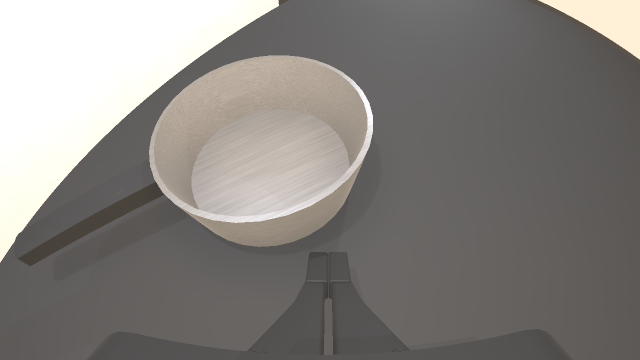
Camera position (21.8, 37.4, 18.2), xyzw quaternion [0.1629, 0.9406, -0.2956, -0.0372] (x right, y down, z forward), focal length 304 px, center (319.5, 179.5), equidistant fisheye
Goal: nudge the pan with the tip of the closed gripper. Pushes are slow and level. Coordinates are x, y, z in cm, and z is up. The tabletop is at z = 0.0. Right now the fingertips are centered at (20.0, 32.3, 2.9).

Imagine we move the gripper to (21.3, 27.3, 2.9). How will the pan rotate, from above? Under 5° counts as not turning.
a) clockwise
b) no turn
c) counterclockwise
b

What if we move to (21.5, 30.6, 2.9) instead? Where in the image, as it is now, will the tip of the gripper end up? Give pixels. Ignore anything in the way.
(292, 240)

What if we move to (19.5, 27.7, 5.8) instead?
(307, 157)

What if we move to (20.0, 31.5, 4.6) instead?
(322, 235)

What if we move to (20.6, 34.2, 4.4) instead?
(329, 289)

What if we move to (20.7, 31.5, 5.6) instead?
(309, 230)
